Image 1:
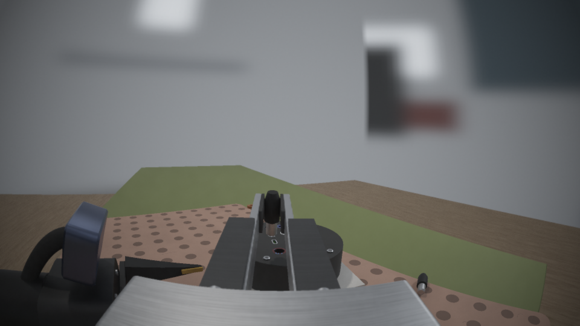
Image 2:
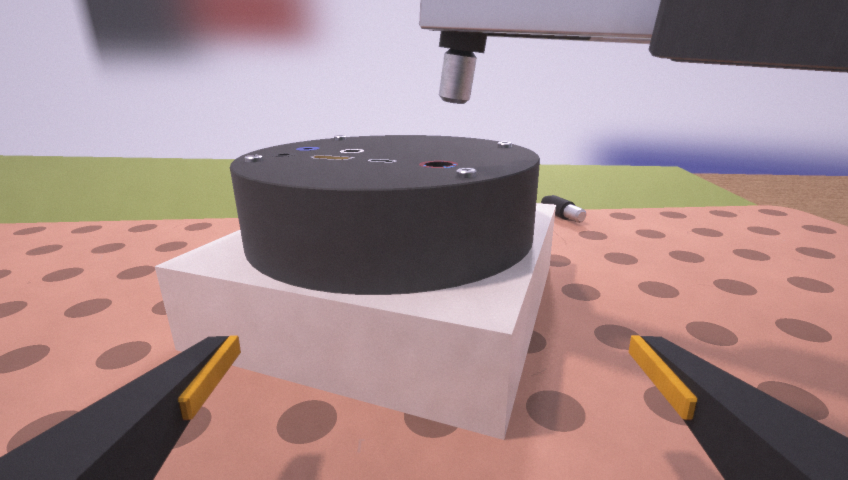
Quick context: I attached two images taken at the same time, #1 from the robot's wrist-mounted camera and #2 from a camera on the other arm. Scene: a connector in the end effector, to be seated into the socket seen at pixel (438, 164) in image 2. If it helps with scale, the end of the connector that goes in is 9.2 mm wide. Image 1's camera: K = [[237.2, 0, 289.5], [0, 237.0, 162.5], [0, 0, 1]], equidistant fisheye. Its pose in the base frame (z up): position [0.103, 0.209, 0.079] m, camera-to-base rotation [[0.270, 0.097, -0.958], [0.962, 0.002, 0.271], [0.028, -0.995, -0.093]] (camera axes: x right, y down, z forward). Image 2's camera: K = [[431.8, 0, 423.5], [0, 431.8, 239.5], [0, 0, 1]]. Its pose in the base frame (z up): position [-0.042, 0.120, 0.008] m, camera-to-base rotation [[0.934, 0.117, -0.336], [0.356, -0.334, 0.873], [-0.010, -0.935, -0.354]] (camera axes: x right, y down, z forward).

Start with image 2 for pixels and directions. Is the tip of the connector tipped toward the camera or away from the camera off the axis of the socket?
Away
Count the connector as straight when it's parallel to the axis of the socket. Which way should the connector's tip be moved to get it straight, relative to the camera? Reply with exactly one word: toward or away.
toward
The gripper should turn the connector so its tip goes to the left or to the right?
So the tip goes to the right.
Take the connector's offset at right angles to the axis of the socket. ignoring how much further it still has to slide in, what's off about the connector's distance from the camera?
it's too close
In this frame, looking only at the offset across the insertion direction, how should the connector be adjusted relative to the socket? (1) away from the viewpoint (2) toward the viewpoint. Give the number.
1
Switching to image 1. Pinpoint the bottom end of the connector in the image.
x=271, y=234
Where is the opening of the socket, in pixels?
x=279, y=250
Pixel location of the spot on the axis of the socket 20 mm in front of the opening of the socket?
x=279, y=230
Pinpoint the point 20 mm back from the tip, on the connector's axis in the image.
x=272, y=213
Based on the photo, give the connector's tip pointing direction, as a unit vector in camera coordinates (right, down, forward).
[-0.05, 0.97, 0.24]
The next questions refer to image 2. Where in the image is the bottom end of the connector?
x=453, y=102
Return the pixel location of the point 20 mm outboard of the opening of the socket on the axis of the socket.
x=438, y=101
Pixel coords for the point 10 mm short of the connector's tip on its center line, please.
x=459, y=65
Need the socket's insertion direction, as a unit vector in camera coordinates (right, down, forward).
[0.01, 0.94, 0.35]
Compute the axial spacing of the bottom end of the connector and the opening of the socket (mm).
20
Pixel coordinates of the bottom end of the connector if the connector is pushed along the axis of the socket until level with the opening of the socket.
x=452, y=170
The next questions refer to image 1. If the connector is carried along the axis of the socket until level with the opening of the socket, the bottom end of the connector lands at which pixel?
x=271, y=255
